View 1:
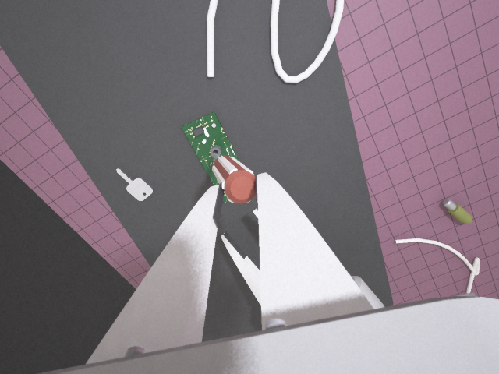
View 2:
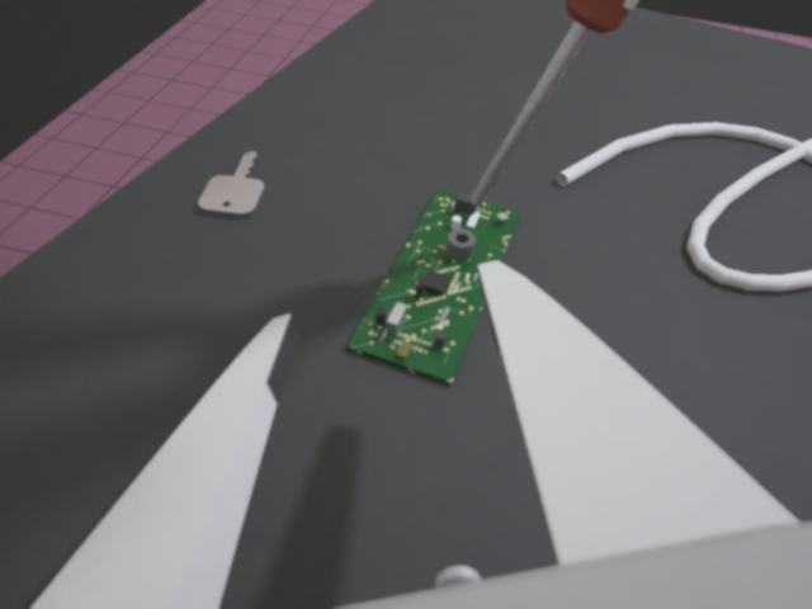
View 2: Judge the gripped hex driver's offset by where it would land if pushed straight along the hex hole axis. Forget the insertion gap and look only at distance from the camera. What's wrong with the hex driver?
Too far from the camera.
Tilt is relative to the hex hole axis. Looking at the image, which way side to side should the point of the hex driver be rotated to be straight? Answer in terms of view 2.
Right
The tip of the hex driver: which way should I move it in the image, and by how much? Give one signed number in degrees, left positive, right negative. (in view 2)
-18°
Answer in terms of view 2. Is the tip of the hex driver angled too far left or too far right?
Too far left
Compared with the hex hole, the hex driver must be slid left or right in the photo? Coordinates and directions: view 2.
Left
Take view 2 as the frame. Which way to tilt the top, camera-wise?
Toward the camera.
